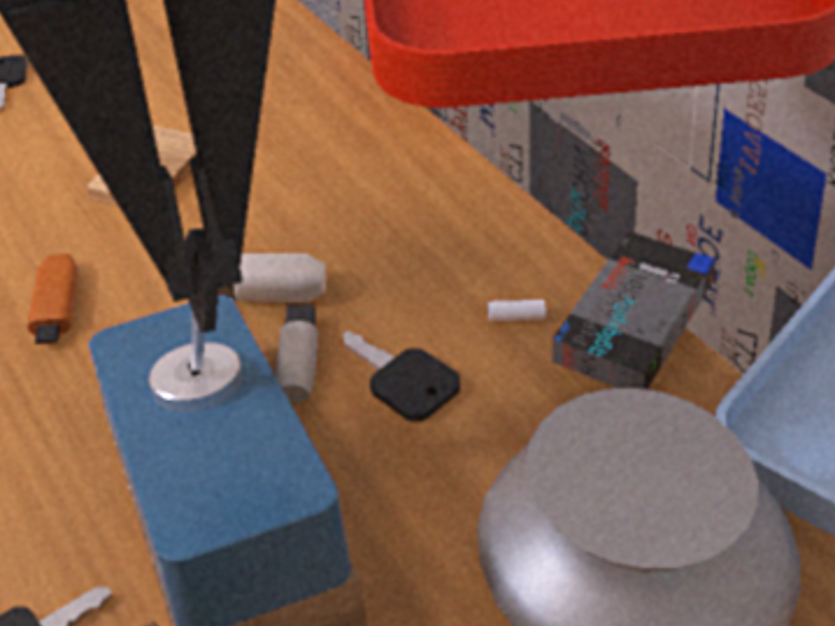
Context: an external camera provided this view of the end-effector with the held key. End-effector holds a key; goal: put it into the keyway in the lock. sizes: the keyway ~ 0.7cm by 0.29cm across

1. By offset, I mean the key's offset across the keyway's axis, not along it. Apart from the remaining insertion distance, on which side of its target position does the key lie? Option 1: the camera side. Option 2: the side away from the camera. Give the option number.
1
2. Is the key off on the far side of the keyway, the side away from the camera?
No
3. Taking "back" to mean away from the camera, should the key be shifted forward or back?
back
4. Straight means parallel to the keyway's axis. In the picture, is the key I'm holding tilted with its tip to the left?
Yes
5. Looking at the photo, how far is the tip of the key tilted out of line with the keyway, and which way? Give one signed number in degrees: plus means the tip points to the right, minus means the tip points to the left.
-12°
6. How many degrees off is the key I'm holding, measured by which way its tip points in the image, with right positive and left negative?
-12°
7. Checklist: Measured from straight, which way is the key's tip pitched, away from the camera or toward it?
The tip is pitched 8° away from the camera.
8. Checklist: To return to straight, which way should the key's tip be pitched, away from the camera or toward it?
The tip should be pitched 8° toward the camera.
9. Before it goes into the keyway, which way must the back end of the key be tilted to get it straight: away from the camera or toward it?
The back end must be tilted 8° away from the camera.
